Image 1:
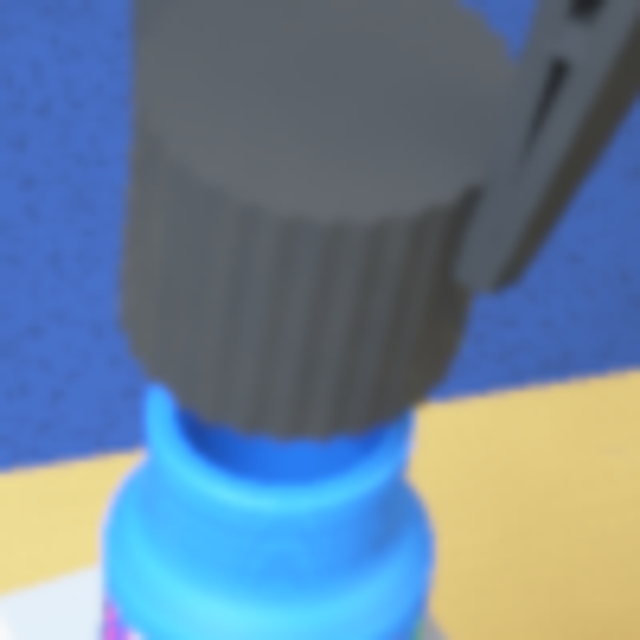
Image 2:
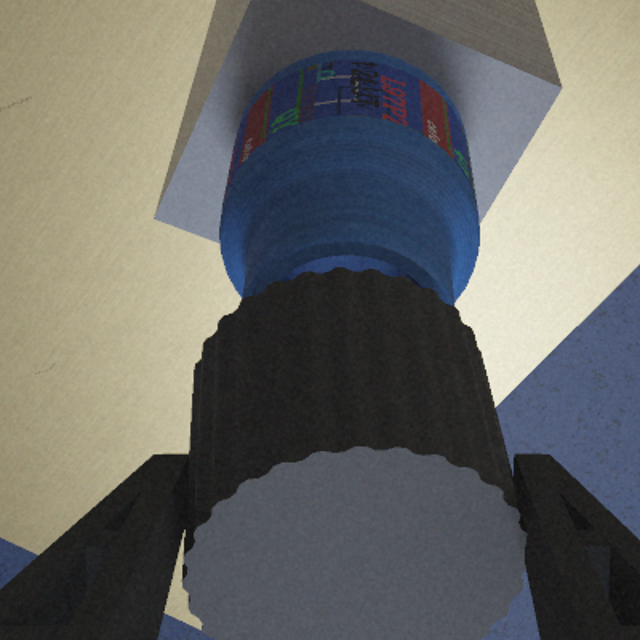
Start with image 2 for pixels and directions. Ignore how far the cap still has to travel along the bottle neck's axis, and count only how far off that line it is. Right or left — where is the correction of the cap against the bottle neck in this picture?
Right
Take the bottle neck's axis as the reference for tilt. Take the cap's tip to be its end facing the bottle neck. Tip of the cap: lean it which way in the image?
Right
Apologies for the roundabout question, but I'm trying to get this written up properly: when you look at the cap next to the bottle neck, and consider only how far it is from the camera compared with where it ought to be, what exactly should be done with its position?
Move it farther from the camera
